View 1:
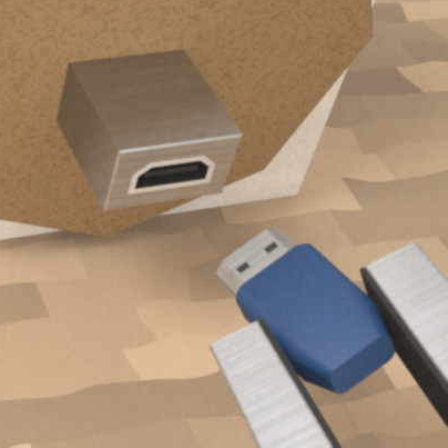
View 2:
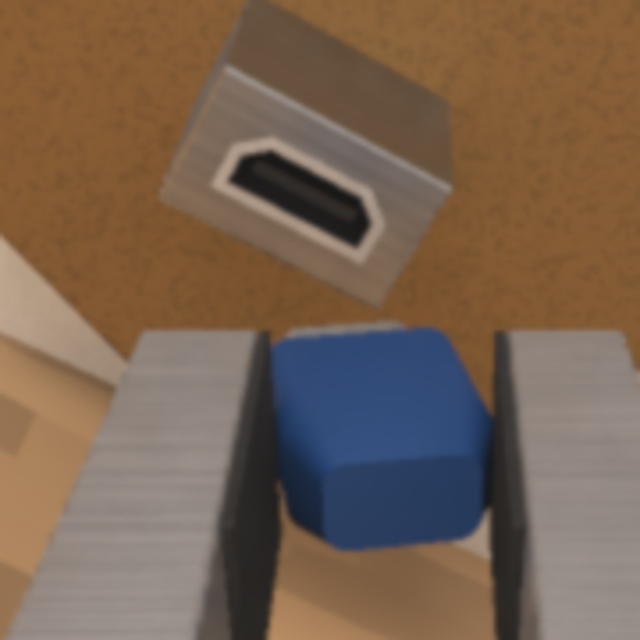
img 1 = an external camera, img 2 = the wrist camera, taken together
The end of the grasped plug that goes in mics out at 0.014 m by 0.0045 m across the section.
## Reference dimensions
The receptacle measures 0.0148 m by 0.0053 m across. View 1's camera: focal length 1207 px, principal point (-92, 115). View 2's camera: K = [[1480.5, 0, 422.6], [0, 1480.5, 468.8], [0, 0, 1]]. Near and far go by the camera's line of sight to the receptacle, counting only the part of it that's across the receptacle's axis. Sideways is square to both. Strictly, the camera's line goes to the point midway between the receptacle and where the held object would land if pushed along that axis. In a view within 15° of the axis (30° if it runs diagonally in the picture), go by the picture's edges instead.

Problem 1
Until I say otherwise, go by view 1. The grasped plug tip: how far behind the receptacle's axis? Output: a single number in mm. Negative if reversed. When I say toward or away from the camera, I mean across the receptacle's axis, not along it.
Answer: 8.1
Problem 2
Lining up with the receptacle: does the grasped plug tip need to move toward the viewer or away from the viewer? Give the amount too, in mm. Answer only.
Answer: toward, 8.1 mm
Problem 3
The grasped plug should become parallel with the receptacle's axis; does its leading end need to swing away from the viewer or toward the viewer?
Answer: toward
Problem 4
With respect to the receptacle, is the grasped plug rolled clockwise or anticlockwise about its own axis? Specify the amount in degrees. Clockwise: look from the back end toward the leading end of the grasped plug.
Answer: anticlockwise, 30 deg
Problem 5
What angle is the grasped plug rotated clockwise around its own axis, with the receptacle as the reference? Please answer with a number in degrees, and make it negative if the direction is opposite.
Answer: -30
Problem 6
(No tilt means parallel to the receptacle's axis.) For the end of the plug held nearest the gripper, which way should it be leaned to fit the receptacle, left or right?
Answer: left
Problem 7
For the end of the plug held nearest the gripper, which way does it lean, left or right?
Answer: right
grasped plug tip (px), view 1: (246, 251)
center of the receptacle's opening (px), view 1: (173, 173)
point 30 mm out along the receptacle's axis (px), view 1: (245, 294)
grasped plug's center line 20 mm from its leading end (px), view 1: (315, 318)
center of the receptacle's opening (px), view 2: (304, 194)
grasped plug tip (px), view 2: (345, 346)
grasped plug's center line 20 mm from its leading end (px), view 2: (378, 435)
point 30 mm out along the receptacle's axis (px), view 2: (280, 335)
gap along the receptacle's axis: 17.5 mm
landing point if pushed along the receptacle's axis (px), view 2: (353, 266)
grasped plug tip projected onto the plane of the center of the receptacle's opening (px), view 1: (205, 185)
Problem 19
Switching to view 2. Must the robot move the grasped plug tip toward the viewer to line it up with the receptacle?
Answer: yes
